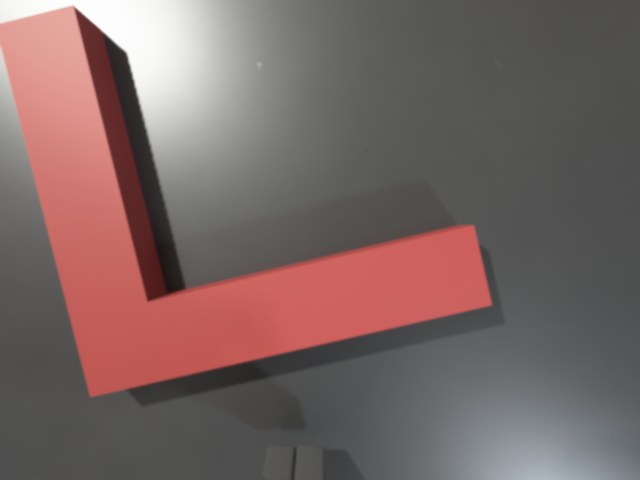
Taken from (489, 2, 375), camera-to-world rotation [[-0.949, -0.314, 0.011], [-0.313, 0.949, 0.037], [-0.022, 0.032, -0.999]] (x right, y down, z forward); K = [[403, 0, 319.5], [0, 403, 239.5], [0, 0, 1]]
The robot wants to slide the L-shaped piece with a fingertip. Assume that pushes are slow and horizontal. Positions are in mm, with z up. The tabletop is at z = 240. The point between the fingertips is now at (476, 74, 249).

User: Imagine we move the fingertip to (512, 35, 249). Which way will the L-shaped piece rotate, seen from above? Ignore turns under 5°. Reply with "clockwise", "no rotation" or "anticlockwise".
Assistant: no rotation

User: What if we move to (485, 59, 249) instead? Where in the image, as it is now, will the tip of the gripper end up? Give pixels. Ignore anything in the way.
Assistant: (285, 401)

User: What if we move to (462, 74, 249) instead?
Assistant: (339, 469)

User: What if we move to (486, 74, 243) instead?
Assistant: (272, 434)
